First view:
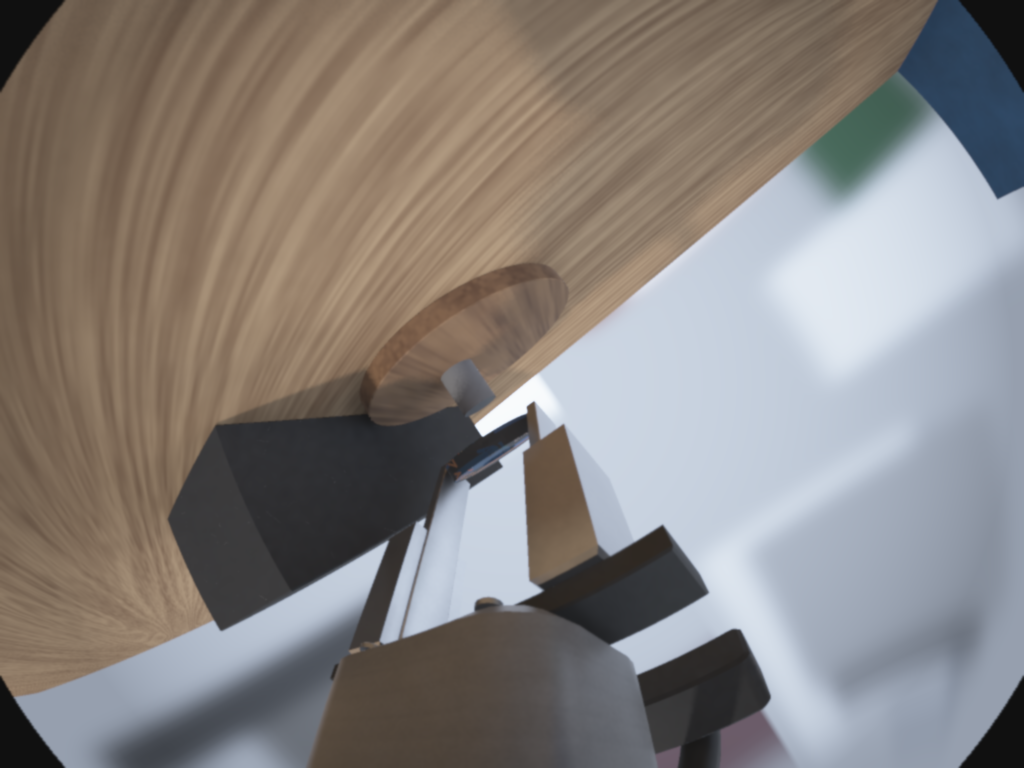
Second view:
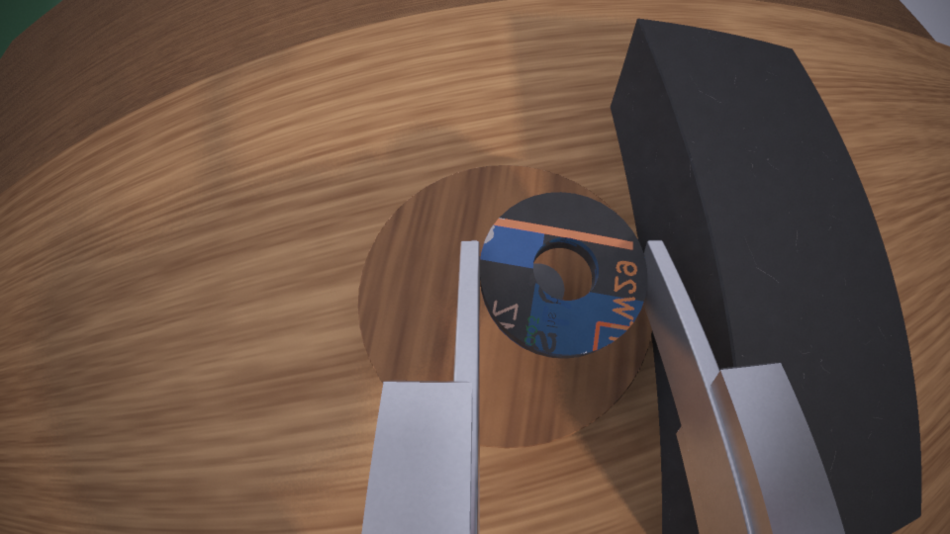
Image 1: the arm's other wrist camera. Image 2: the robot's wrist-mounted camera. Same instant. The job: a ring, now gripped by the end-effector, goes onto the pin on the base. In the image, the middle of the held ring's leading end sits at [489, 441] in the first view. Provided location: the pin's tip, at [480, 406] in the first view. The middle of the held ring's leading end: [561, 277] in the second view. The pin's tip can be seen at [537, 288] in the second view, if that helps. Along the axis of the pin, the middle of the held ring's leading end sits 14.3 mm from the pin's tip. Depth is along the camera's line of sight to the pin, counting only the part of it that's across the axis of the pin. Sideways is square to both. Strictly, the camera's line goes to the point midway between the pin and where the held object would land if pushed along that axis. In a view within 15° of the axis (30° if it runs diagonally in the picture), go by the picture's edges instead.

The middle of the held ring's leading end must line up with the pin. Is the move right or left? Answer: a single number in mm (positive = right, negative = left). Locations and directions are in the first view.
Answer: 5.0
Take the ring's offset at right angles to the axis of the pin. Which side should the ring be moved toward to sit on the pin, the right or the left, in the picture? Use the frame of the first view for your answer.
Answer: right
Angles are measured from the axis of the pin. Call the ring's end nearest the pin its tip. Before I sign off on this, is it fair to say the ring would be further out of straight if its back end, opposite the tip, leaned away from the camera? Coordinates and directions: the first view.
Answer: No
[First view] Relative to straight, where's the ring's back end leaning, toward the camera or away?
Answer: It's leaning toward the camera.
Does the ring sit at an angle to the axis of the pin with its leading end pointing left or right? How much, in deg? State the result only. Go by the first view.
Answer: right, 1 degree
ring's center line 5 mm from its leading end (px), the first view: [495, 451]
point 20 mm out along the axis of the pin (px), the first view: [507, 445]
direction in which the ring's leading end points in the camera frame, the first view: [-0.55, -0.81, 0.23]
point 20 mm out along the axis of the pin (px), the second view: [546, 261]
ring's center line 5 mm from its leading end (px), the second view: [564, 271]
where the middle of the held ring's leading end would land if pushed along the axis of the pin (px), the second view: [553, 295]
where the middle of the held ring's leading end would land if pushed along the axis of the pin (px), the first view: [470, 412]
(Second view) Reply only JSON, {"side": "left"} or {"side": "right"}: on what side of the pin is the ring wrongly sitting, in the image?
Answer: {"side": "right"}
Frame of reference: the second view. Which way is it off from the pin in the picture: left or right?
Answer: Right
